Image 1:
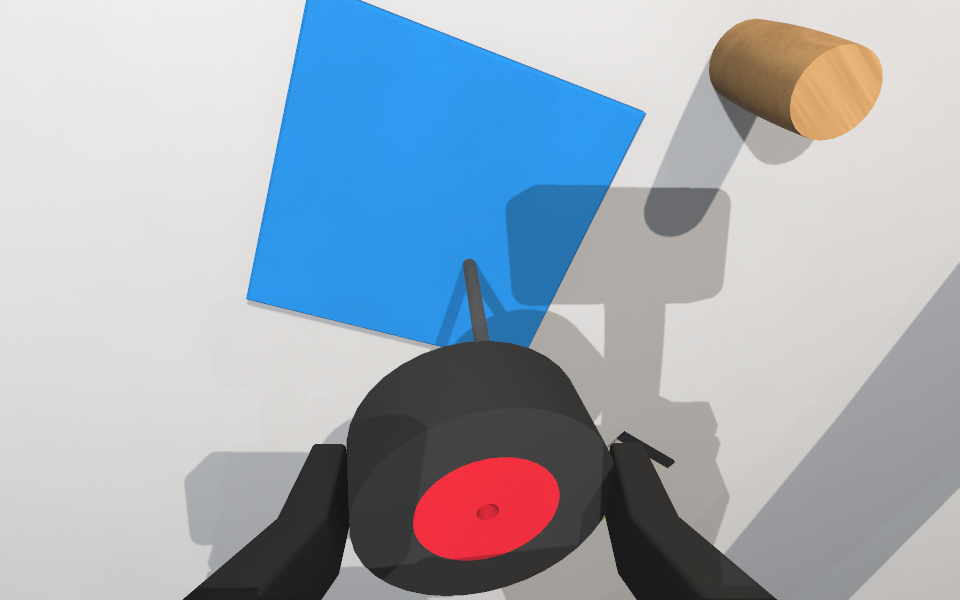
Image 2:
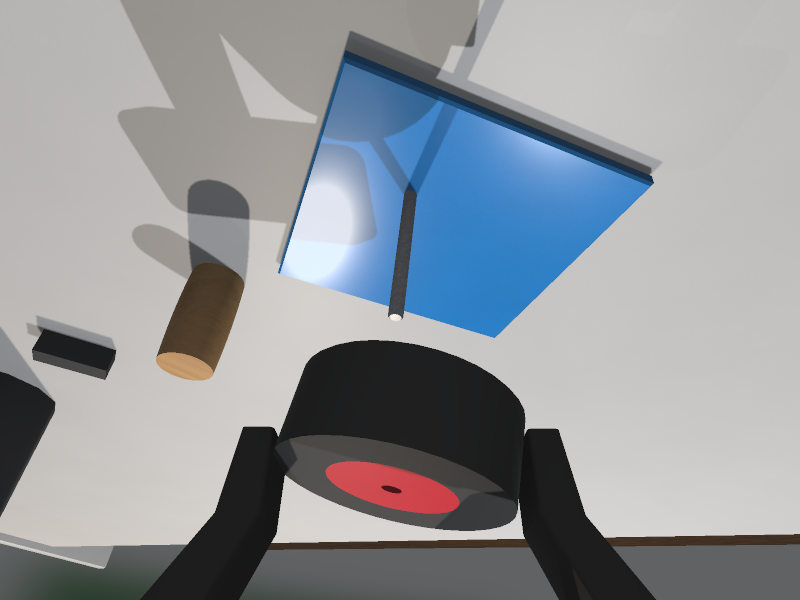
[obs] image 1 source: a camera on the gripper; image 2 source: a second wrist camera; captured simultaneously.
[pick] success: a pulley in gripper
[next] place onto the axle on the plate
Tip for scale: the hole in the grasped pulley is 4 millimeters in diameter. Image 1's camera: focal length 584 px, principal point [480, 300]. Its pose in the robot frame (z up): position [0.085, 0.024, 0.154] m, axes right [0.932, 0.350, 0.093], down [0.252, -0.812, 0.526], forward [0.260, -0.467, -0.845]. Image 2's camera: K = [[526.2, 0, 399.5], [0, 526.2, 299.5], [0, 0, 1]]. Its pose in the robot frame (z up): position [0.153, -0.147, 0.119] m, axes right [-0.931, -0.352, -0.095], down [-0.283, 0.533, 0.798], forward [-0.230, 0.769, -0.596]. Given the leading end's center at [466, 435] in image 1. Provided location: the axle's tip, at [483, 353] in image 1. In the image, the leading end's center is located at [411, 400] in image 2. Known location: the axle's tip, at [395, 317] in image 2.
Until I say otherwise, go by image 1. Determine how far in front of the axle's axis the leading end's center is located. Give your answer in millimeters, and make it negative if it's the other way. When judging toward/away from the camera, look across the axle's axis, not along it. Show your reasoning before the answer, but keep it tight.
Image 1: leading end at [466, 435], axle at [483, 353]
Image 2: leading end at [411, 400], axle at [395, 317]
Let g be the gap along the axis, d the offset away from image 1's camera, and s the offset to the right in image 1
s ≈ -5.9 mm
In image 1 it looks 15.2 mm out along the axis: 0.61 g + 0.79 d + 0.03 s = 15.2
In image 2 it looks 16.7 mm out along the axis: 0.82 g - 0.56 d + 0.1 s = 16.7
Solving: g = 22.5 mm, d = 2.1 mm
Answer: -2.1

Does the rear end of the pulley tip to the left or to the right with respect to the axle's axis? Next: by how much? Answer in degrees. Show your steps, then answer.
Leading end at [466, 435]
10 mm back along its center line: [477, 473]
If it were straight, that would be at [470, 474]
The difference has a component of 6.8 px to the right
At about 5.48 px/mm, that's 6.8 / 5.48 = 1.2 mm
Its rear end leans asin(1.2 / 10) = 7° that way, so its leading end points to the left
Answer: Right, 7 degrees

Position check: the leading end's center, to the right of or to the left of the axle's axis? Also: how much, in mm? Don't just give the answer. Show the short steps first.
Leading end at [466, 435], axle at [483, 353]
Gap along the axis ≈ 22.5 mm
Pushed straight on, it lands at [459, 364]
Its miss has a component of 25.9 px to the left
Scale that way ≈ 4.37 px/mm
Offset = 25.9 / 4.37 = 5.9 mm
Answer: Left, 5.9 mm
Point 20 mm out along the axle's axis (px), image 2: [386, 393]
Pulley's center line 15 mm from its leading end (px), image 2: [395, 470]
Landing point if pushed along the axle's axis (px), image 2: [419, 312]
